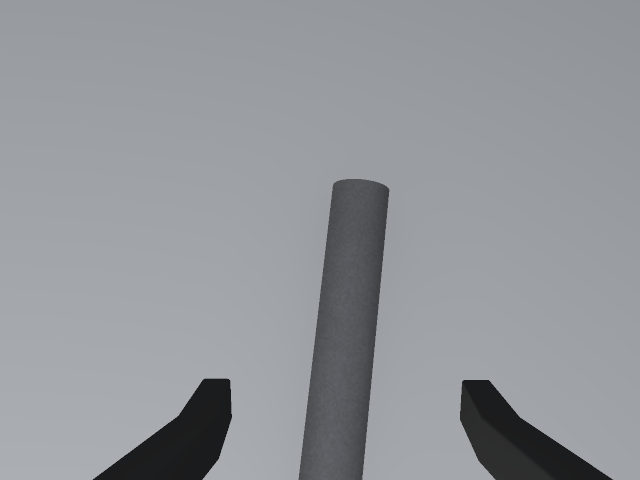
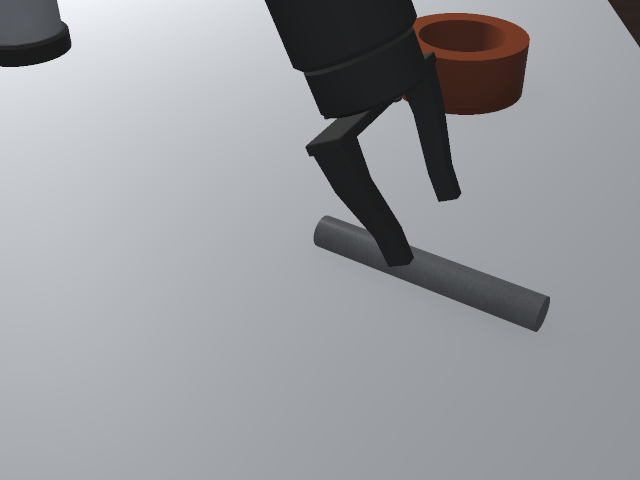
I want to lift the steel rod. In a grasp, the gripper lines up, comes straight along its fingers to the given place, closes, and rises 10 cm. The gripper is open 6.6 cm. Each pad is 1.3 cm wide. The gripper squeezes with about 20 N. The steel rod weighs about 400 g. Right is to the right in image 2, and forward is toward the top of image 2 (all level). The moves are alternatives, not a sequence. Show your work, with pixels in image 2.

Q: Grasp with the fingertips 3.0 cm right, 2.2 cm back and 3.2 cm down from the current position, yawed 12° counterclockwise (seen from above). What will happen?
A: Open fingertips: (472, 333) and (485, 262)
Their height above the table: 0.9 cm
Way in: clear.
The fingers overlap it by 1.6 cm from their tips.
Width at the pads: 2.6 cm
Once gripped, the pads press on it about 20° from head-on.
Weight: about 400 g
Center of mass: (424, 269)
That's more twist than the pads can resist.
Answer: It swings in the fingers, since they grip too far from its center of mass.

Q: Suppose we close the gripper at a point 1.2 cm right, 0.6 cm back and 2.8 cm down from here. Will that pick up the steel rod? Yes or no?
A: Open fingertips: (423, 305) and (463, 244)
Their height above the table: 1.3 cm
Way in: clear.
The fingers overlap it by 1.2 cm from their tips.
Width at the pads: 2.0 cm
Once gripped, the pads press on it about 10° from head-on.
Weight: about 400 g
Center of mass: (424, 269)
The pads can hold that.
Answer: Yes

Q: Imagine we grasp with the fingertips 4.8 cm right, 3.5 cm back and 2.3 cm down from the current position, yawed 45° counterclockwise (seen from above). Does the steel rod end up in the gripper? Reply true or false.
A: Open fingertips: (490, 262) and (549, 334)
Their height above the table: 1.8 cm
Way in: clear.
The fingers overlap it by 0.6 cm from their tips.
They meet a corner or a slope.
That's too steep for friction to hold.
Answer: false
